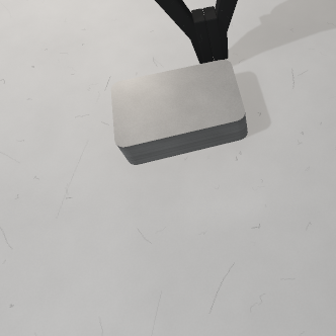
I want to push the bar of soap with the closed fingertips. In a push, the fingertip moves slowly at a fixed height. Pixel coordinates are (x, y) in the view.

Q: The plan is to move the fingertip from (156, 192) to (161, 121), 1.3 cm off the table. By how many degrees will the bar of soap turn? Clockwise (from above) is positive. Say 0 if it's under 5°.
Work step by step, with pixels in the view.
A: In the view, it goes mostly up.
The center of mass is at (180, 110).
The push's line passes left of the center of mass.
Pushing up, left of the center of mass, turns it clockwise.
Answer: 12
